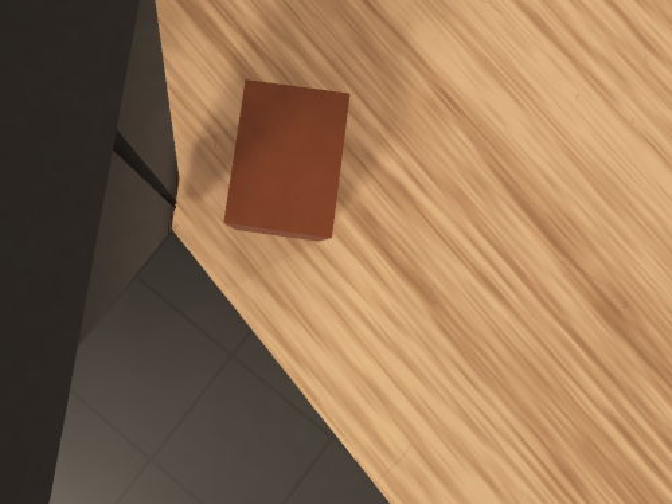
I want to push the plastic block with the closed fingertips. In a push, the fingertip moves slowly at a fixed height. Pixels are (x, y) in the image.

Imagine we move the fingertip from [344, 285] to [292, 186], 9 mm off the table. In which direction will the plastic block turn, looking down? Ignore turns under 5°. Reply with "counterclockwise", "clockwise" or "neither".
neither
